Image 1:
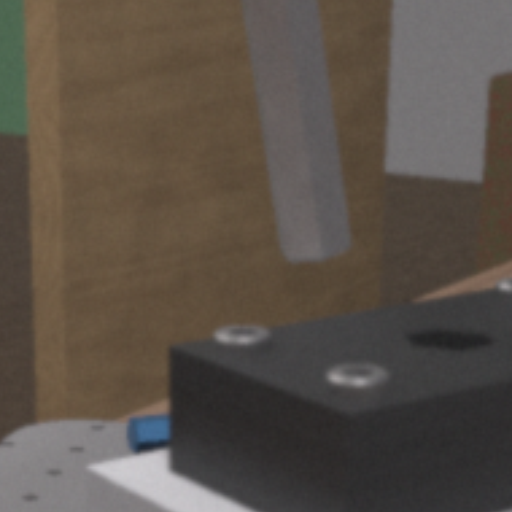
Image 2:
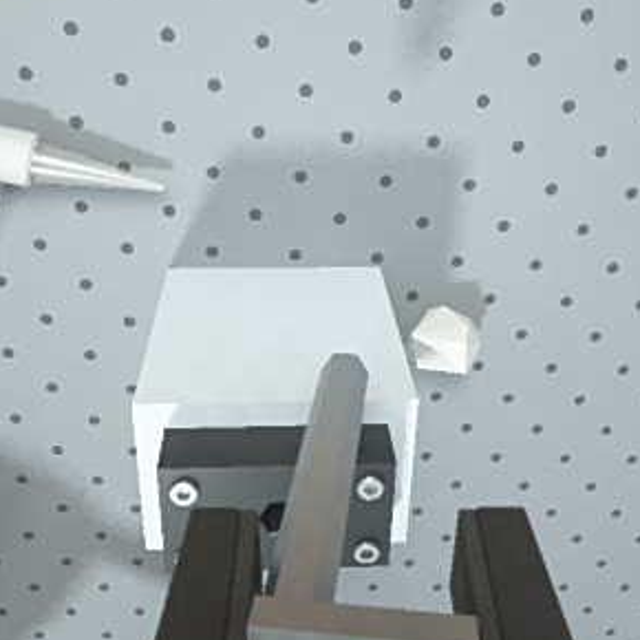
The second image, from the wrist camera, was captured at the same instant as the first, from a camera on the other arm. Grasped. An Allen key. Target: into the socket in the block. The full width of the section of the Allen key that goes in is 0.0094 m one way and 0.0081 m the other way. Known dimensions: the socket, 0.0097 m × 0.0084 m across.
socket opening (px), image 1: (450, 338)
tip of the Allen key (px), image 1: (316, 252)
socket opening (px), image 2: (281, 518)
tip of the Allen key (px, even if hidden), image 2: (345, 370)
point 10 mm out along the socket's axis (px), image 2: (282, 553)
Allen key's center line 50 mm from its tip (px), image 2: (307, 555)
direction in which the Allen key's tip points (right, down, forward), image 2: [0.12, -0.39, 0.91]
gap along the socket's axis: 0.9 mm
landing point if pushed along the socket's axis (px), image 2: (344, 367)
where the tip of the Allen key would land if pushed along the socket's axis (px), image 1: (316, 259)
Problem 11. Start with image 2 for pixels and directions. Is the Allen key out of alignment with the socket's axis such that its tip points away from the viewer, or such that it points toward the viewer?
away
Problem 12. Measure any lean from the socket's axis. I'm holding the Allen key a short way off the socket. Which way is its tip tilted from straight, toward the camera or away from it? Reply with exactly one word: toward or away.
away
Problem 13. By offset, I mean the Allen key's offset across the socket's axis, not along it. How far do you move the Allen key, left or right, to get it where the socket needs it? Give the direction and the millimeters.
15.4 mm left
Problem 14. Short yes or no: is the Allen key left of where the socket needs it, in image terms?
No
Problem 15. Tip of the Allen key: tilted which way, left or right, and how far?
11° to the right
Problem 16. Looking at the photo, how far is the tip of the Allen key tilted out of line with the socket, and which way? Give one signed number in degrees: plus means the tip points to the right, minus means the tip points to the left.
11°
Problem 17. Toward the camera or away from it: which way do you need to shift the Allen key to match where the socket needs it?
Away
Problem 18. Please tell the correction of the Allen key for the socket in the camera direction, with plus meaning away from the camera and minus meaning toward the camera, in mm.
+37.2 mm
